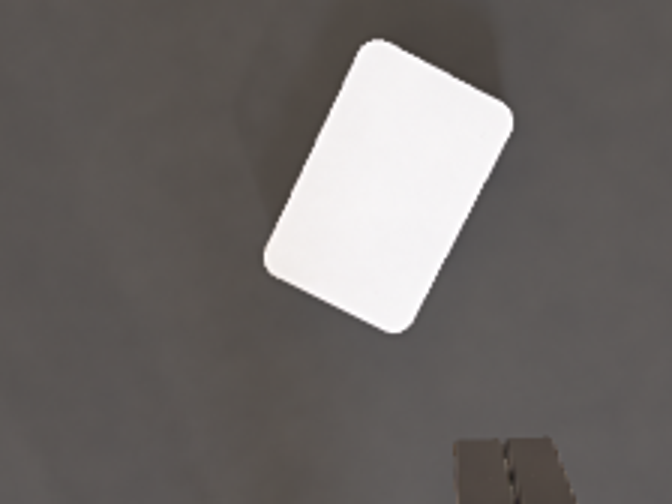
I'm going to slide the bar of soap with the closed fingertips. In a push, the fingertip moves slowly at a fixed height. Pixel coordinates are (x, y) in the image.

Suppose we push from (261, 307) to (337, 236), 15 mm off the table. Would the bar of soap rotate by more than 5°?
No.
